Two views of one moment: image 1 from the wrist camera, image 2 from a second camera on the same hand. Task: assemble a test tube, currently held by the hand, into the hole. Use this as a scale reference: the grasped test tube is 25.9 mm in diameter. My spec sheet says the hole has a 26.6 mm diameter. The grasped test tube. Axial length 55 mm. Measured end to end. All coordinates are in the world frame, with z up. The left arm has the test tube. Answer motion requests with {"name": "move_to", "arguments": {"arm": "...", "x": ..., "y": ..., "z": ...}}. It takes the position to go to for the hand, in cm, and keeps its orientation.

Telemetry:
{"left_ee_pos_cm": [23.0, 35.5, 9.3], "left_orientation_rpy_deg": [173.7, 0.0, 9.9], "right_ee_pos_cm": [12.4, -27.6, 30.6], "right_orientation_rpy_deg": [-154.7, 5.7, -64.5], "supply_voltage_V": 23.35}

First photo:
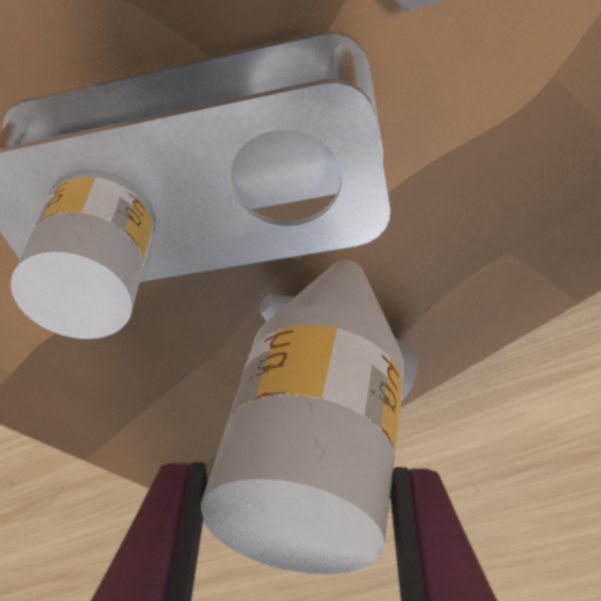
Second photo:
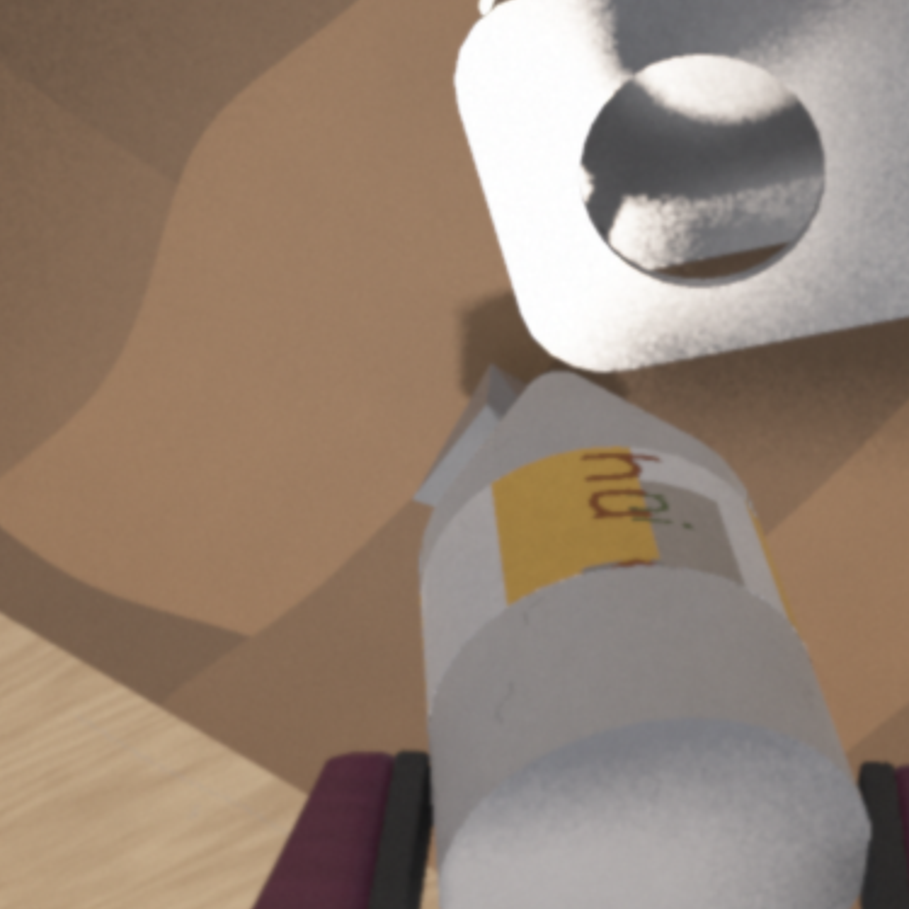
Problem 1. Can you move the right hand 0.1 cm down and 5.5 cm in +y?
{"name": "move_to", "arguments": {"arm": "right", "x": 12.4, "y": -22.1, "z": 30.5}}

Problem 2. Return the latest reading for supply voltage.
23.35 V
